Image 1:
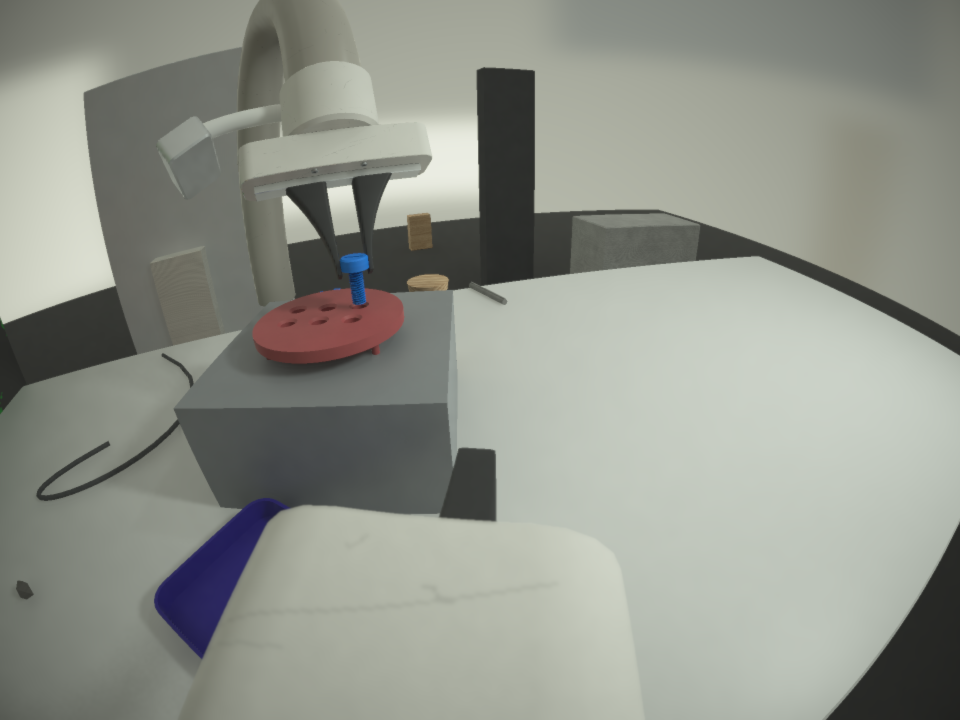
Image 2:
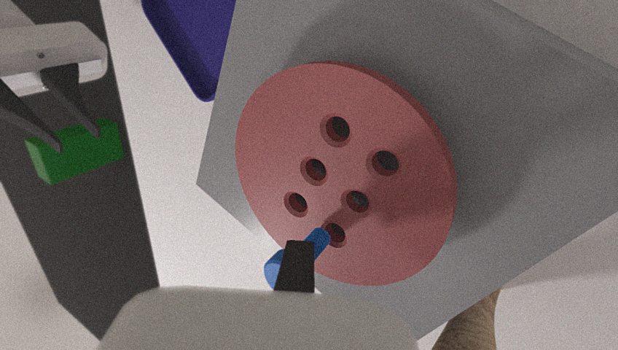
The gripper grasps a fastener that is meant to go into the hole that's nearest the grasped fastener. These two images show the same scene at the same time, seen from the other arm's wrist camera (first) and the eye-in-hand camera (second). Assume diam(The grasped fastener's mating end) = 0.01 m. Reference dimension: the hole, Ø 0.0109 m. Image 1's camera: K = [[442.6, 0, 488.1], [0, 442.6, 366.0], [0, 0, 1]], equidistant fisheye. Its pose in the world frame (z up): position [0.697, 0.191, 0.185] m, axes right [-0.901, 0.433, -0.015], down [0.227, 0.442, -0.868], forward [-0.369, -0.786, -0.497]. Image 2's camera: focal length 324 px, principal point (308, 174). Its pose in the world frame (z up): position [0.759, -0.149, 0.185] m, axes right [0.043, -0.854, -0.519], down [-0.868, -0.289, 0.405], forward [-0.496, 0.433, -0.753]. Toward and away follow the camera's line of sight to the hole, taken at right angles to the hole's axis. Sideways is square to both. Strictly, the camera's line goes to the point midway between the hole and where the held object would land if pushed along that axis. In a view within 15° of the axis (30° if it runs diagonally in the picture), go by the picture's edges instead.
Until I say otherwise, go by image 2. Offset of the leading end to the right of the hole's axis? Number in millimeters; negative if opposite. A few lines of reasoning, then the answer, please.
Leading end at (321, 235), hole at (333, 234)
Gap along the axis ≈ 3.5 mm
Pushed straight in, it lands at (325, 231)
Its miss has a component of 7.9 px left
Scale that way ≈ 2.13 px/mm
Offset = 7.9 / 2.13 = 3.7 mm
So: -3.7
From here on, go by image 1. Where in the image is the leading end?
(359, 302)
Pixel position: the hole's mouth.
(358, 305)
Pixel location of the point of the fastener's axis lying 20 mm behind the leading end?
(355, 274)
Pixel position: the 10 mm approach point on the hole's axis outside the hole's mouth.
(357, 291)
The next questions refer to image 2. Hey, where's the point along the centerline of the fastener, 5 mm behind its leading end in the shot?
(316, 241)
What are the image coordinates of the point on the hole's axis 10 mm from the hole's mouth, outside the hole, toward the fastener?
(322, 247)
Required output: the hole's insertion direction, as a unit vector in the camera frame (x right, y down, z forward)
[0.52, -0.40, 0.75]
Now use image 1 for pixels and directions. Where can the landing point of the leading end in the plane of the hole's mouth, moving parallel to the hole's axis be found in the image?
(360, 307)
